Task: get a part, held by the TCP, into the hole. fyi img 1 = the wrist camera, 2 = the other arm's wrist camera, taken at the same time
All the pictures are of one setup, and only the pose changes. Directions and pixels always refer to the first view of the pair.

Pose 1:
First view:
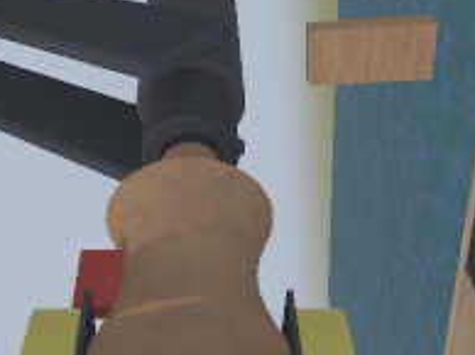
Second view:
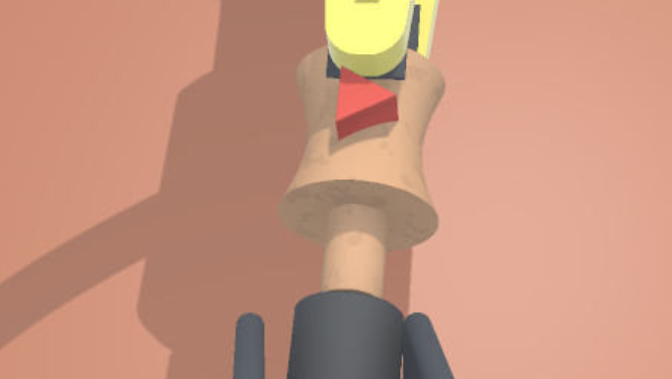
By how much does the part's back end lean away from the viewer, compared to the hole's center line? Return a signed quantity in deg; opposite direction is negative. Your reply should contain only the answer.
0.0
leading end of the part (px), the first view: (190, 163)
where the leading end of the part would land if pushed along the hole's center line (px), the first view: (190, 157)
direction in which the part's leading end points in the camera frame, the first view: [-0.03, -0.63, 0.78]

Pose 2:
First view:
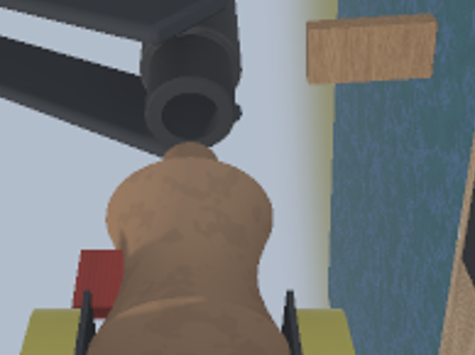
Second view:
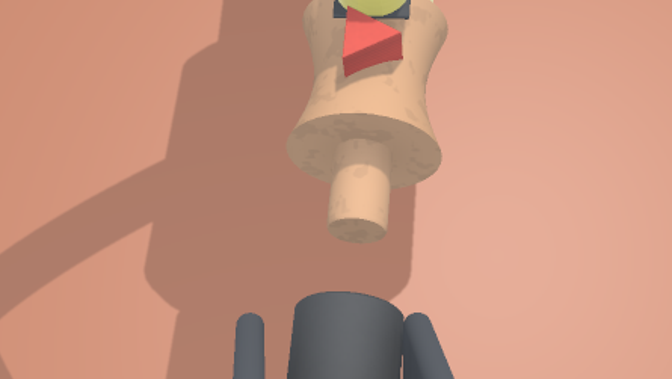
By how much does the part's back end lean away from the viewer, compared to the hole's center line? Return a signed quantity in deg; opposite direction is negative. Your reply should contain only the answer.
0.0
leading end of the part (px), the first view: (190, 163)
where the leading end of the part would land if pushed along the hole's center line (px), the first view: (190, 116)
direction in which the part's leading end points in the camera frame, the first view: [-0.03, -0.63, 0.78]

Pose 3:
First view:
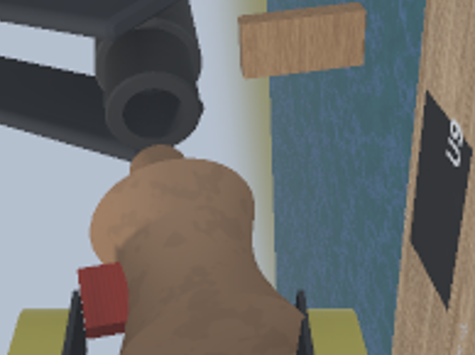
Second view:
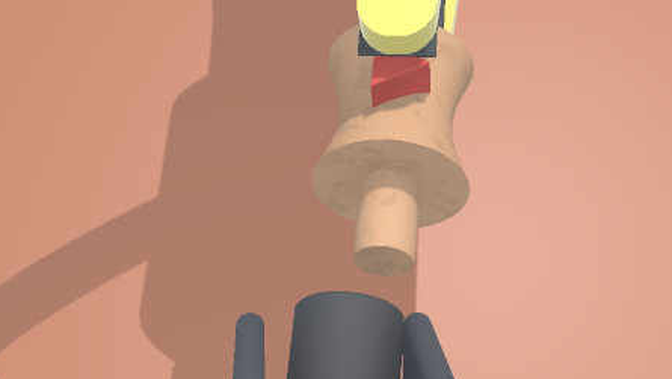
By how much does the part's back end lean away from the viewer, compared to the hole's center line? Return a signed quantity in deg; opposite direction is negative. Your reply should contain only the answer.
0.4
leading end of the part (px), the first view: (157, 166)
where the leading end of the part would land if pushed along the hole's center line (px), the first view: (154, 135)
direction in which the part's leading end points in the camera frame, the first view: [-0.24, -0.61, 0.75]

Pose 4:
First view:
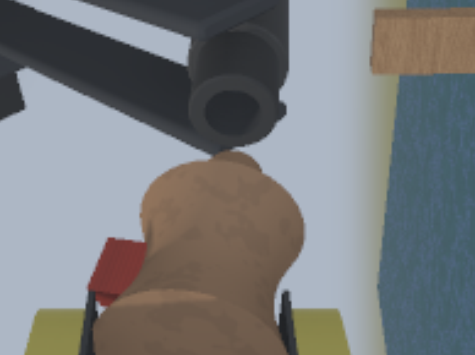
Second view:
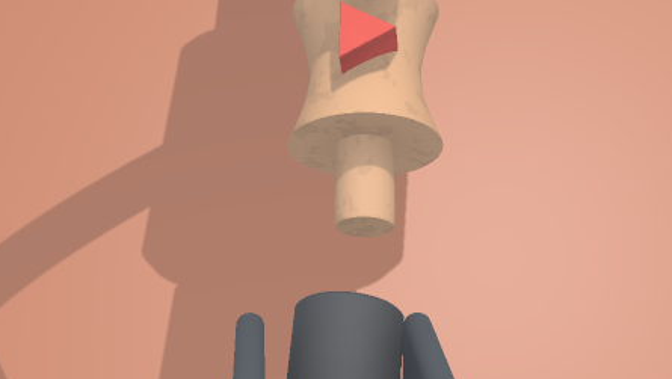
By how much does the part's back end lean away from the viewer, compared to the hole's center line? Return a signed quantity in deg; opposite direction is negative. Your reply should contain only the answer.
-3.7
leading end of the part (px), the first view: (234, 172)
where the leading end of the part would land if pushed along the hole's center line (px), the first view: (239, 118)
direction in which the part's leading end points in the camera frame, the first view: [0.16, -0.58, 0.80]
